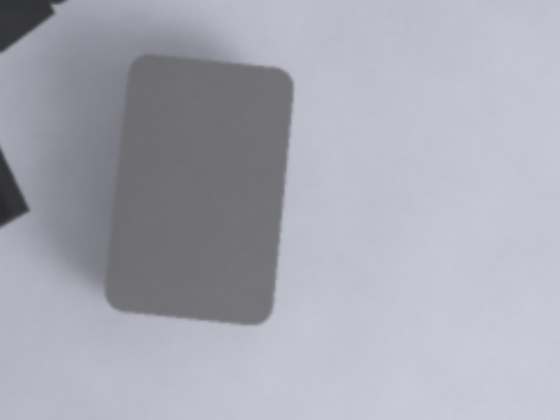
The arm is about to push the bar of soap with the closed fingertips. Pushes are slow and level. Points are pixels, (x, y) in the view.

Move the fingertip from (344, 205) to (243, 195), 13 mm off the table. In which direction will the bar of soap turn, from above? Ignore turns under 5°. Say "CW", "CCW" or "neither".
neither
